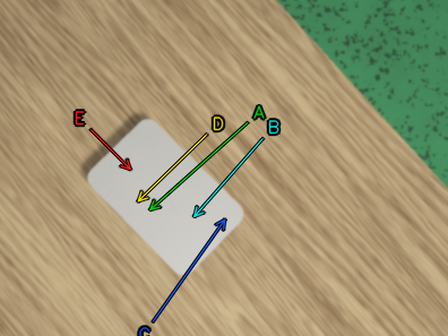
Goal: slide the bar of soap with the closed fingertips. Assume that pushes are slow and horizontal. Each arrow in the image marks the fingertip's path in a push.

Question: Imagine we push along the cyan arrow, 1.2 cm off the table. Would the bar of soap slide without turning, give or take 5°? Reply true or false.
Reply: false
